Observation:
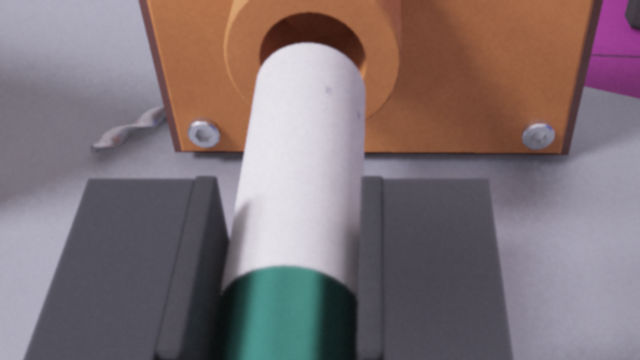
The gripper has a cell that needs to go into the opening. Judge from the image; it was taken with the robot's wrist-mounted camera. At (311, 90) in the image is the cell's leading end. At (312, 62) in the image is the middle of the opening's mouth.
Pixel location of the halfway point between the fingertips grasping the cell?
(298, 254)
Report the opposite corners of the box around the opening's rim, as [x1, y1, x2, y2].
[259, 12, 366, 106]
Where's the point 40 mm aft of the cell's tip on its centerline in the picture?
(289, 325)
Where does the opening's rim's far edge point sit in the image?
(307, 106)
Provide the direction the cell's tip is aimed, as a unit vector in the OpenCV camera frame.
[0.00, -0.76, 0.65]
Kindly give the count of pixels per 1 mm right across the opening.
7.2
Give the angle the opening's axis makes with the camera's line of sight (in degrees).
32°
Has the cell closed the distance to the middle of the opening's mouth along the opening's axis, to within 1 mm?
no
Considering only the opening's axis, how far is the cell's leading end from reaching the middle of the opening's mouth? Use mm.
8 mm
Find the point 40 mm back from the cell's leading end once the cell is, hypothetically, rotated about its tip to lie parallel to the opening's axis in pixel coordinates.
(284, 323)
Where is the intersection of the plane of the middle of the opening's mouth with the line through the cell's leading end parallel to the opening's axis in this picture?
(314, 57)
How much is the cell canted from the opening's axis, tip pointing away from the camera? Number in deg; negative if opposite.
0
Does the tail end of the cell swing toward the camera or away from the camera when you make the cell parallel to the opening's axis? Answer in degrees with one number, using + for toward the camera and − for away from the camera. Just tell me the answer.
0
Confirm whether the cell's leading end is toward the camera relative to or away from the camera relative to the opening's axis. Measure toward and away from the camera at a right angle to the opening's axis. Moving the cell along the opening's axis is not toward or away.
toward
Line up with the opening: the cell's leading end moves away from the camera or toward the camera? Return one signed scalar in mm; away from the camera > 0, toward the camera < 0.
+1
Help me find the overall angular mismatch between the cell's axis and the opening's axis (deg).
1°
